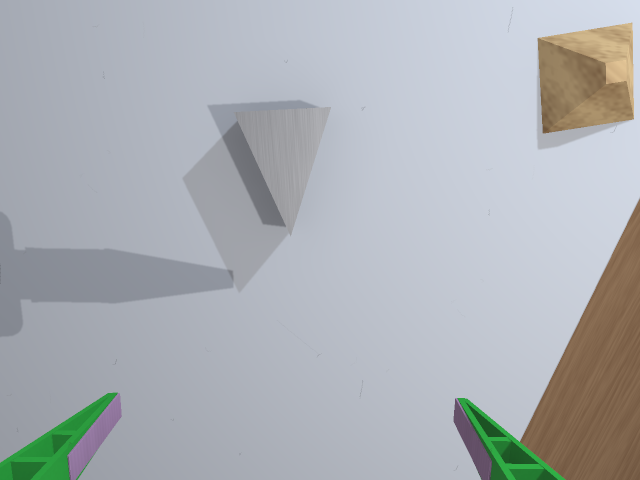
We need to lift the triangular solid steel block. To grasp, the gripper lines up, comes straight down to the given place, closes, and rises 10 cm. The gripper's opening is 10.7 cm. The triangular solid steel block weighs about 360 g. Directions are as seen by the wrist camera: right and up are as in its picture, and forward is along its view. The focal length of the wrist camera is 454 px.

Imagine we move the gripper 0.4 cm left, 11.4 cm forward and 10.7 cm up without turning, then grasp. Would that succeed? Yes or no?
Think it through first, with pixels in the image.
Open fingertips: (201, 144) and (388, 148)
Their height above the table: 0.6 cm
Way in: clear.
The fingers overlap it by 2.1 cm from their tips.
Width at the pads: 3.9 cm
Once gripped, the pads press on it about 20° from head-on.
Weight: about 360 g
Center of mass: (287, 153), 0.4 cm horizontally from the middle of where it's gripped
The pads can hold that.
Answer: Yes
